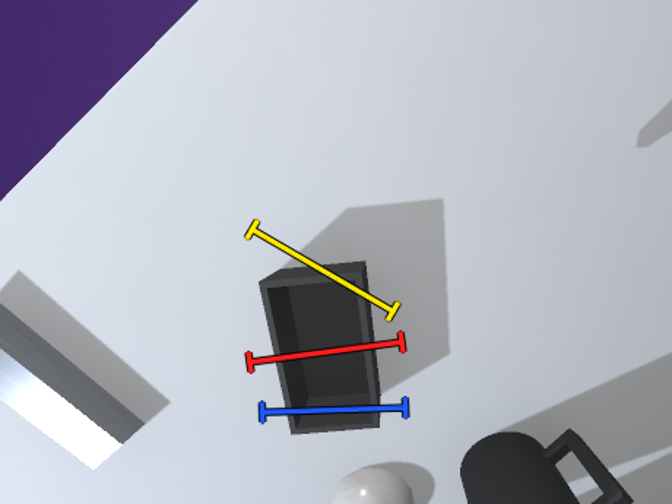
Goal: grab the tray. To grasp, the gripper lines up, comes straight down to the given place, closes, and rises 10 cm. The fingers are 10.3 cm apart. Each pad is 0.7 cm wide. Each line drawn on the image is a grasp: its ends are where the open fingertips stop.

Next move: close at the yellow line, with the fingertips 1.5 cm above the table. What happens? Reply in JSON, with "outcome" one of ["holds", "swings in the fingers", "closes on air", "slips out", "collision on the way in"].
{"outcome": "slips out"}
